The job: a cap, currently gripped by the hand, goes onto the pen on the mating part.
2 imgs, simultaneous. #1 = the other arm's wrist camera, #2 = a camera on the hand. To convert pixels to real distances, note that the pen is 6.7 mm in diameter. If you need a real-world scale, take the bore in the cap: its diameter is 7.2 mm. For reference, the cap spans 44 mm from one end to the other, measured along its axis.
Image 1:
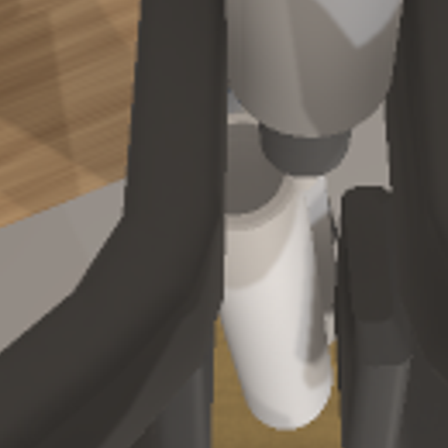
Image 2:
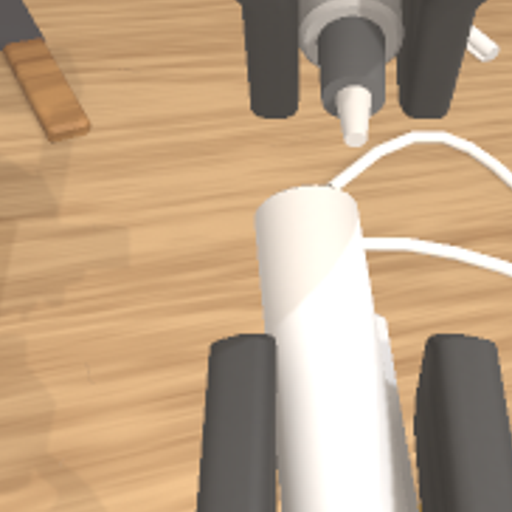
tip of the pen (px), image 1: (302,176)
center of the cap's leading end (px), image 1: (238,167)
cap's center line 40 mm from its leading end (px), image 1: (283,361)
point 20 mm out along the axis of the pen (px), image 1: (293,312)
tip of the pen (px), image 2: (355,139)
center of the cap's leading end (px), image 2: (305,212)
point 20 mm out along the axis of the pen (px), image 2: (364,341)
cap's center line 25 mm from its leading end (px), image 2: (342,496)
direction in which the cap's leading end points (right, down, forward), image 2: [-0.11, -0.84, 0.52]
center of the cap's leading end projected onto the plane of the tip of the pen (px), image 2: (305,166)
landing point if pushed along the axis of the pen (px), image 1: (238,127)

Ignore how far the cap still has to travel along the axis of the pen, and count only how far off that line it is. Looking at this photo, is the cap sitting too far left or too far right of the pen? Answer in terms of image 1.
It's sitting too far left.

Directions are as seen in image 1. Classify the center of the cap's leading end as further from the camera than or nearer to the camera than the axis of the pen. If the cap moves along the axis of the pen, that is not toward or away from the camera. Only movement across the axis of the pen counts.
further

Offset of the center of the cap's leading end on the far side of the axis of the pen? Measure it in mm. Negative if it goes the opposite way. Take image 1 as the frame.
3.7

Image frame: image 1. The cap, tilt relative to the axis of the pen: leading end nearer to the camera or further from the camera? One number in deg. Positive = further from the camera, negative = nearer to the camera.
-4

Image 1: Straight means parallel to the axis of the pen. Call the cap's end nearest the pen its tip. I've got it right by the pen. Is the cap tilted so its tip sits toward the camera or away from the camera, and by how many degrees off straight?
Tip toward the camera, 4°

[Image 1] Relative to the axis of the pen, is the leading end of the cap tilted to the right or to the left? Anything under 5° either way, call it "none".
left

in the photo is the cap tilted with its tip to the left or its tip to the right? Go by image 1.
left

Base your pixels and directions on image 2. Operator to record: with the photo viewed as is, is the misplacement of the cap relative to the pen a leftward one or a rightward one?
Leftward

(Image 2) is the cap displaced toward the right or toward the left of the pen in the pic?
toward the left
